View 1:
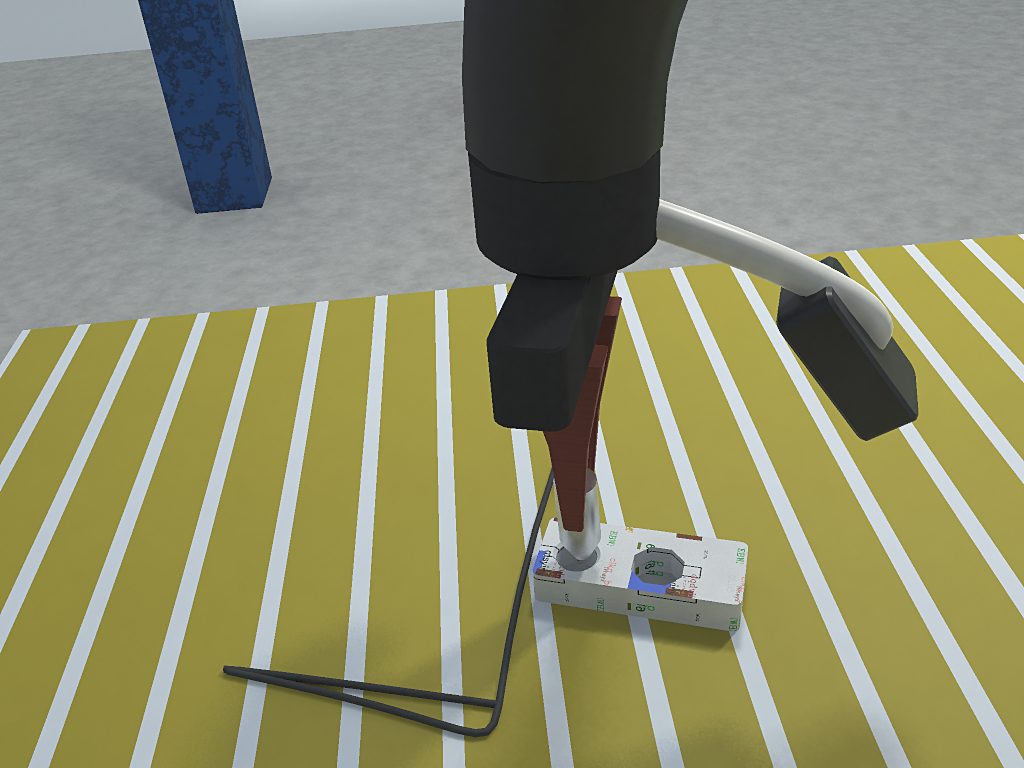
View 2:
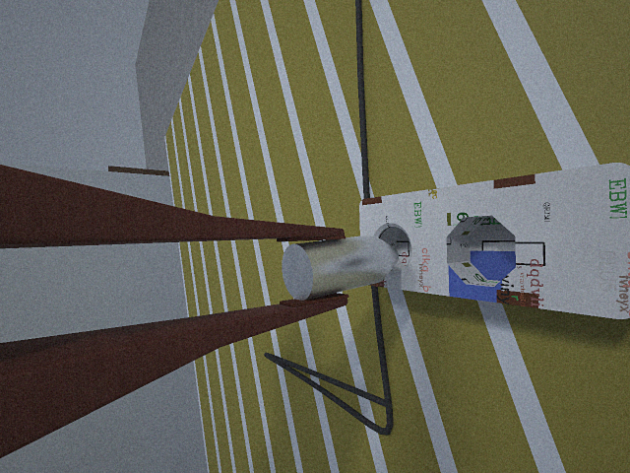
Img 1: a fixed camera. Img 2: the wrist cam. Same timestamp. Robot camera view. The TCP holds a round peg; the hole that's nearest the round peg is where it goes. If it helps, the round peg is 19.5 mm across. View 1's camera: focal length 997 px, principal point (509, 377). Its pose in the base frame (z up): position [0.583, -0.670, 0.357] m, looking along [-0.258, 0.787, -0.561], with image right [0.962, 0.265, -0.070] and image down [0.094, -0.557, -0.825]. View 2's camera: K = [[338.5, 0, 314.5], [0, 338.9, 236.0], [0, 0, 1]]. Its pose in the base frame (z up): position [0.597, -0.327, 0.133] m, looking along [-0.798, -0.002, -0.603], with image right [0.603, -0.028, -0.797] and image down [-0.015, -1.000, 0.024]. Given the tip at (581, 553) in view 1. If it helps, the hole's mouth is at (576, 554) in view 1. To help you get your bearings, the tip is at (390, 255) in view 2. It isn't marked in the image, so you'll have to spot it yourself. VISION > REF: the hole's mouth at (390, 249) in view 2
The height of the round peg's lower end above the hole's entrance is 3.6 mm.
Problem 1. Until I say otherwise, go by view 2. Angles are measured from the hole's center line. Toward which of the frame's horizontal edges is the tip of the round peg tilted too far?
Toward the top edge

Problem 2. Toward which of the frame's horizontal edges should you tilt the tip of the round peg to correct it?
Toward the bottom edge

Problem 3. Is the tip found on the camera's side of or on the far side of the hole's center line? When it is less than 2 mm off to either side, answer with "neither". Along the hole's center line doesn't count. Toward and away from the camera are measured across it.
Camera's side

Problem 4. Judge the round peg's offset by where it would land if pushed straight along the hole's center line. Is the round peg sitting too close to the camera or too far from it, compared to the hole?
Too close

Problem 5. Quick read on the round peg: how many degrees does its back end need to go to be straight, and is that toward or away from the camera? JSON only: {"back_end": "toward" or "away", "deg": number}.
{"back_end": "toward", "deg": 1.7}

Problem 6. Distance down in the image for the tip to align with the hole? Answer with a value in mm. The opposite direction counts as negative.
-3

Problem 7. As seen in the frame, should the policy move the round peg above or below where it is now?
Above

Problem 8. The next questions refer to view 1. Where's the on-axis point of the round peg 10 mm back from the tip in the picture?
(580, 538)

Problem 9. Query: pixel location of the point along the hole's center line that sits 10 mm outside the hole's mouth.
(575, 538)

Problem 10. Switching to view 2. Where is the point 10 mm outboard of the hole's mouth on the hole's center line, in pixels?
(374, 250)

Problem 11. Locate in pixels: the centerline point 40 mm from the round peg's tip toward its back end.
(314, 269)

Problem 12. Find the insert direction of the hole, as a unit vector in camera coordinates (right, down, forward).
[0.80, -0.02, 0.60]

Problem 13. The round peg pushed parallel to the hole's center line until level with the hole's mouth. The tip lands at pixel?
(396, 255)

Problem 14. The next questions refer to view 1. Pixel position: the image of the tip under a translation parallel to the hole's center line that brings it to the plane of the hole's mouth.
(582, 558)
